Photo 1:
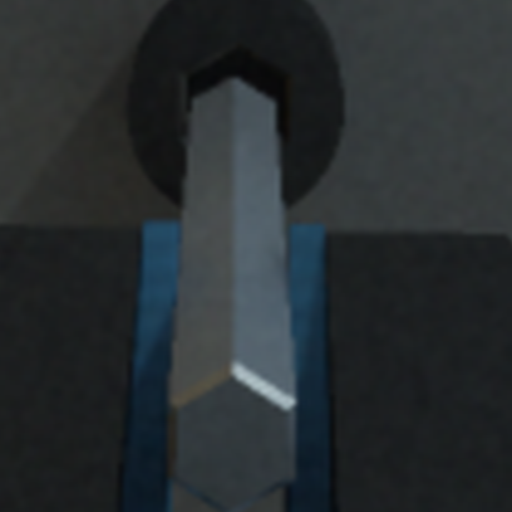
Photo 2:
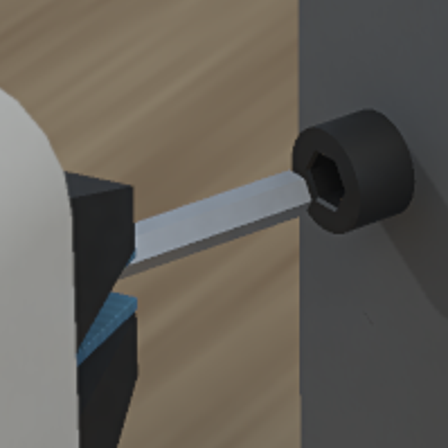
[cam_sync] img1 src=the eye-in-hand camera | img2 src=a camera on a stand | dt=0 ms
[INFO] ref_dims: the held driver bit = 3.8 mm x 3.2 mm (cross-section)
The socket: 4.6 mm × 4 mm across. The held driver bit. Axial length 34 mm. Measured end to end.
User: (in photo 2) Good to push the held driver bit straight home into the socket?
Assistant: Yes. It's lined up and straight, so slide it straight in.
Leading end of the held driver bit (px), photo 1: x=232, y=125
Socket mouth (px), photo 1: x=235, y=108
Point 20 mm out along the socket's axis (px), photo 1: x=231, y=247
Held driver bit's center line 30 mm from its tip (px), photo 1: x=231, y=393
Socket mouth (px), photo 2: x=325, y=181
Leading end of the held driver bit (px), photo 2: x=298, y=191
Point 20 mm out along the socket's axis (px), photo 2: x=119, y=252
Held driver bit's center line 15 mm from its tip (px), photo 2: x=145, y=245
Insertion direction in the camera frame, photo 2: [0.84, -0.26, 0.48]
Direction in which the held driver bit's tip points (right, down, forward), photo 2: [0.83, -0.25, 0.49]
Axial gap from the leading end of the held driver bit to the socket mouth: 2.7 mm
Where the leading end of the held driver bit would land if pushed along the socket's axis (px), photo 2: x=325, y=182
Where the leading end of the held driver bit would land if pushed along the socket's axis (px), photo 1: x=233, y=109
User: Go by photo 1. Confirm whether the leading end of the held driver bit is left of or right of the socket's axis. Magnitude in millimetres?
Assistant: Left, 0.1 mm
